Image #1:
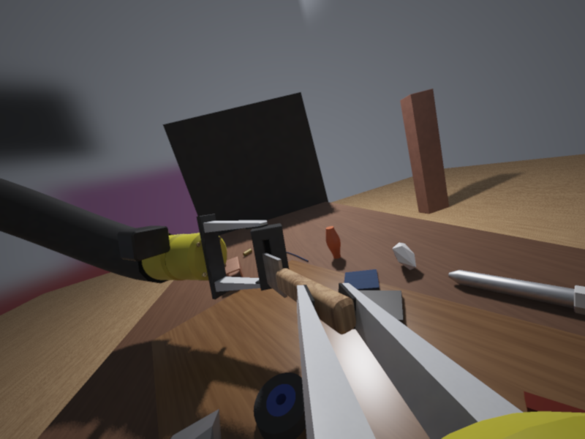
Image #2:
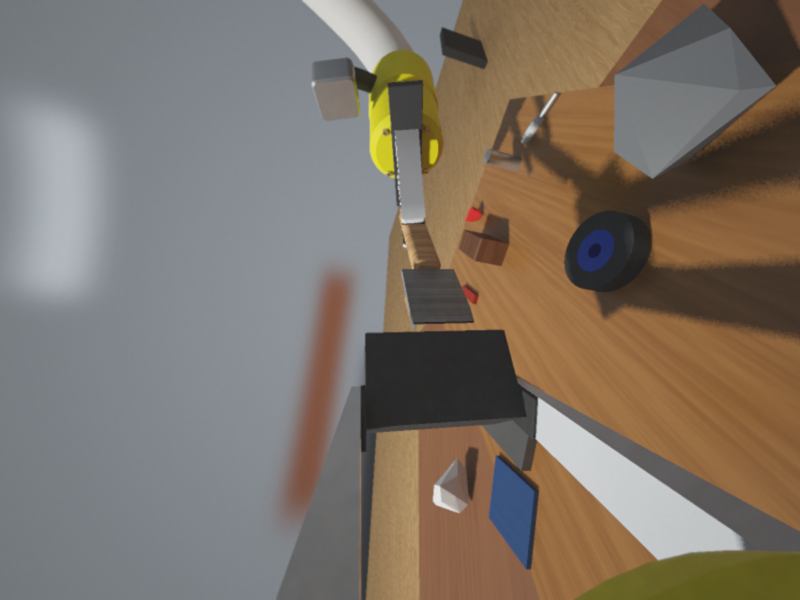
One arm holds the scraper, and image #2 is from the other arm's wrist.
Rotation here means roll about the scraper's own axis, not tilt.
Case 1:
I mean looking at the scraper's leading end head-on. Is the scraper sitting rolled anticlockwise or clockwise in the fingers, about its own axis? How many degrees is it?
10.1° clockwise

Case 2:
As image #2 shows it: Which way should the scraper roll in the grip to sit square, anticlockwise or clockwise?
anticlockwise
